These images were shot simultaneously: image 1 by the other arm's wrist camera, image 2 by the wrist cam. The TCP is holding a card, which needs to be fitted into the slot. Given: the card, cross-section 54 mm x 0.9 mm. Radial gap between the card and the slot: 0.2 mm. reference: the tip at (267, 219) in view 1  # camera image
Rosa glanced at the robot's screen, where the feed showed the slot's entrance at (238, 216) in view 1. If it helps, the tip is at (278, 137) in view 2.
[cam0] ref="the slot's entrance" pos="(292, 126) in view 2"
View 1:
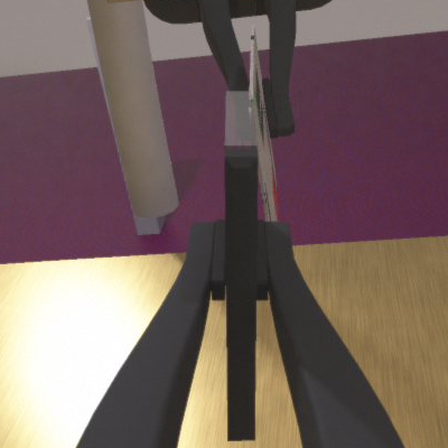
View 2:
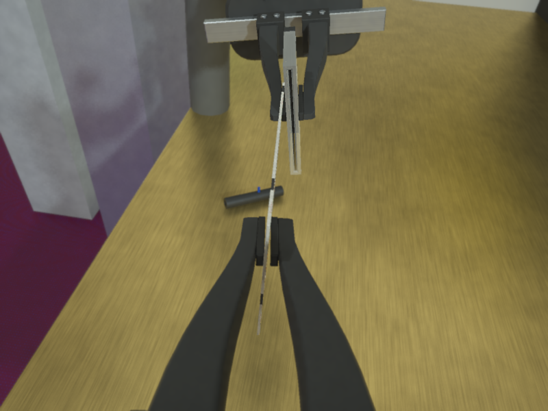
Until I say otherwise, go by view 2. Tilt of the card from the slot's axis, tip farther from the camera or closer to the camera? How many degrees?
3° farther
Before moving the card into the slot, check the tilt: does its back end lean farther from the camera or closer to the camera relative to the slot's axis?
closer
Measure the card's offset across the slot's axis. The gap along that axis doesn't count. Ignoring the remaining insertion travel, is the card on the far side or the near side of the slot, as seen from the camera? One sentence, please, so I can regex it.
It is on the far side.
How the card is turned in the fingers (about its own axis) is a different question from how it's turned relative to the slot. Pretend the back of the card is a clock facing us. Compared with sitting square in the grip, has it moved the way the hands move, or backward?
It has moved the way the hands move, 3°.
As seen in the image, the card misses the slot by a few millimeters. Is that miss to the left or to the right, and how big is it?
To the left, 7 mm
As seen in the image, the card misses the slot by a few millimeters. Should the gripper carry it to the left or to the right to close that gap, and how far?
To the right, 7 mm
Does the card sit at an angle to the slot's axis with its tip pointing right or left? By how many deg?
2° right
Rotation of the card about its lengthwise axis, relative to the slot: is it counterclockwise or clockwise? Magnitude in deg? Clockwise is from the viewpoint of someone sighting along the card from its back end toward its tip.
9° clockwise
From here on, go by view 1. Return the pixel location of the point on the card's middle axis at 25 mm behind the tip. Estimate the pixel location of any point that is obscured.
(266, 175)
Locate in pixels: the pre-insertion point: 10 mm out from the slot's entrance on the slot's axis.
(238, 198)
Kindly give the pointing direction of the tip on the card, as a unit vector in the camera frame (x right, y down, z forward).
[-0.01, 0.47, -0.88]
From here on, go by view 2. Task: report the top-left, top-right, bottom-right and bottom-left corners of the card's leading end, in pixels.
(282, 85), (284, 85), (275, 181), (273, 181)
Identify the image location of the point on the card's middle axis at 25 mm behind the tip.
(275, 169)
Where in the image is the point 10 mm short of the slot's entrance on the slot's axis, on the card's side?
(293, 138)
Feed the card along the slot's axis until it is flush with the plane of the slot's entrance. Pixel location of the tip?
(278, 132)
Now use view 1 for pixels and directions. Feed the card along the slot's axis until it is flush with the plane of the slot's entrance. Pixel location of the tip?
(268, 227)
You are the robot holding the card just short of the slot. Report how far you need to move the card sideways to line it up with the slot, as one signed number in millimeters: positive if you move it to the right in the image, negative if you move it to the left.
-7 mm
